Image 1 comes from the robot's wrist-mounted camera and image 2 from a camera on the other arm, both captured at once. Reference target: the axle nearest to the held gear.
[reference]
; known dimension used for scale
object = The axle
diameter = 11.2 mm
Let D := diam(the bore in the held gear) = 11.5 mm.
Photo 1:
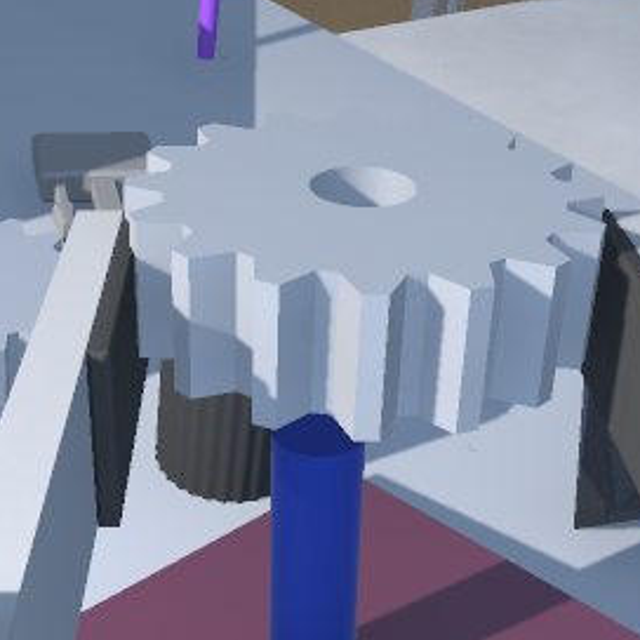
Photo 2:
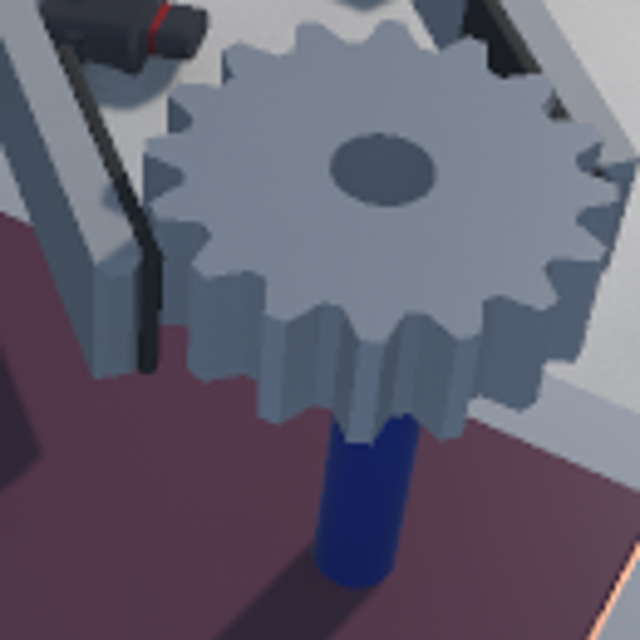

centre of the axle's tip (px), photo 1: (318, 430)
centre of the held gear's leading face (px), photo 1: (355, 314)
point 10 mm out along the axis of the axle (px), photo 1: (320, 356)
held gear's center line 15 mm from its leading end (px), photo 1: (362, 190)
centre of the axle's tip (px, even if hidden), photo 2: (387, 359)
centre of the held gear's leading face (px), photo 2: (370, 273)
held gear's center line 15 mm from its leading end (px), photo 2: (382, 173)
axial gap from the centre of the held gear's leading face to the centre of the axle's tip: 15 mm
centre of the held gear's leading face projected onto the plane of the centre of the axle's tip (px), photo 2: (357, 364)
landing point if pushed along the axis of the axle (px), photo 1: (350, 431)

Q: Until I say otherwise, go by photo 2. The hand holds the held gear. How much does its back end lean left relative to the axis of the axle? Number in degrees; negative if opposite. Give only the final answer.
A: 1

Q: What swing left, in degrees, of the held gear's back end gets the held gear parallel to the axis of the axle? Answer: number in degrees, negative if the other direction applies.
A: -1

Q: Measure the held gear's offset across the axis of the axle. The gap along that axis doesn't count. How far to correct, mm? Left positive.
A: -3 mm

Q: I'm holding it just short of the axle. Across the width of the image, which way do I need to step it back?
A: To the right.

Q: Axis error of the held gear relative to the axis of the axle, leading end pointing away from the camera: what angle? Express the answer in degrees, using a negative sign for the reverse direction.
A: -1

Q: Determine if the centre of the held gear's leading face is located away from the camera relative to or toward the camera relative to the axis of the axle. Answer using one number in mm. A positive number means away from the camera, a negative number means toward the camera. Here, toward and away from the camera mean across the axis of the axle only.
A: -2

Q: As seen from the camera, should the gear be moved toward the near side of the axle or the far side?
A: far

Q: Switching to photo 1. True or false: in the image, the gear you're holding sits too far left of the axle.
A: False

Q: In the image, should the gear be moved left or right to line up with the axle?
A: Left
